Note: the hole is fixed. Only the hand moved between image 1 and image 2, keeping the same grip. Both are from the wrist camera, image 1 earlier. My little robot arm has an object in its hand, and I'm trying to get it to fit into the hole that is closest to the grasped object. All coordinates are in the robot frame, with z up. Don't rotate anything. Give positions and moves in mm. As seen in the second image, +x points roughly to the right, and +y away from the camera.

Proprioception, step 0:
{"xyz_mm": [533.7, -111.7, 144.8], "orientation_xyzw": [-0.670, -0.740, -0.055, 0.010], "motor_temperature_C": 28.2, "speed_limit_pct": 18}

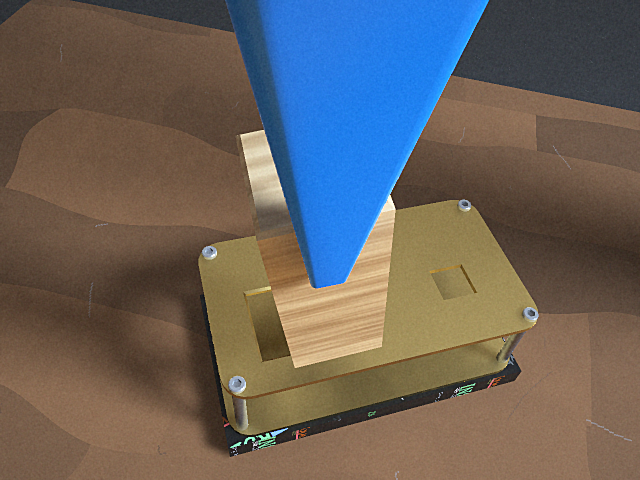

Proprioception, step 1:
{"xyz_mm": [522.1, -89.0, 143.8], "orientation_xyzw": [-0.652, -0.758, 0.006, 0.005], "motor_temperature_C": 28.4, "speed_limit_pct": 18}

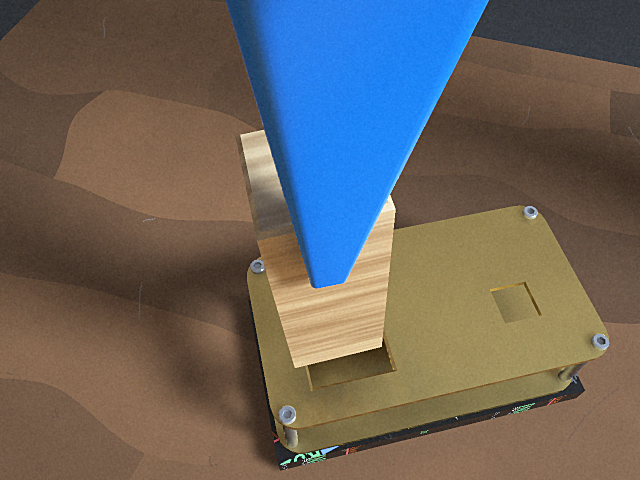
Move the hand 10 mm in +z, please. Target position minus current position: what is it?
[0.0, 0.0, 10.0]
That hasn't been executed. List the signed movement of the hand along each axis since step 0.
[-11.6, 22.7, -1.0]
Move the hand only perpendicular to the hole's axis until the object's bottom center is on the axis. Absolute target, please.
[528.6, -85.7, 143.8]
